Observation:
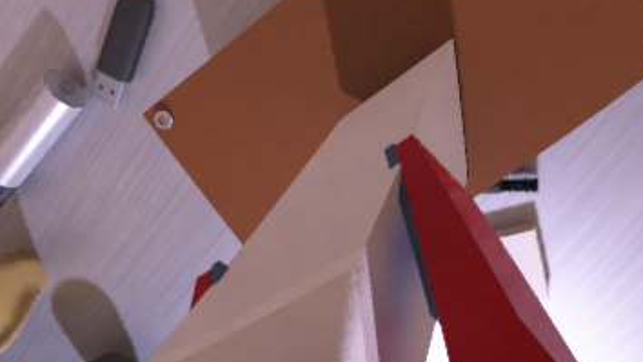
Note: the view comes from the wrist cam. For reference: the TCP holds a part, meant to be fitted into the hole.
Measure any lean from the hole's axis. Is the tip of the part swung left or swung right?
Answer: It's swung right.

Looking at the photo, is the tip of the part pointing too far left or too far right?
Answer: It's pointing too far right.

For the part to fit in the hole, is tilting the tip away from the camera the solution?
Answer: Yes

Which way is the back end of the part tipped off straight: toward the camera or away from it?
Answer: The back end is tipped away from the camera.

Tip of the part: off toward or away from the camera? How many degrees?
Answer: Toward, 2.5°

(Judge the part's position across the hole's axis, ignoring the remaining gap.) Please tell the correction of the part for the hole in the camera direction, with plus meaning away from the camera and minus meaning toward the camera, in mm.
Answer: +1.6 mm

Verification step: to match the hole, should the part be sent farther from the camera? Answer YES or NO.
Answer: YES

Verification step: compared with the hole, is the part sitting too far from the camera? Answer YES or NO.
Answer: NO
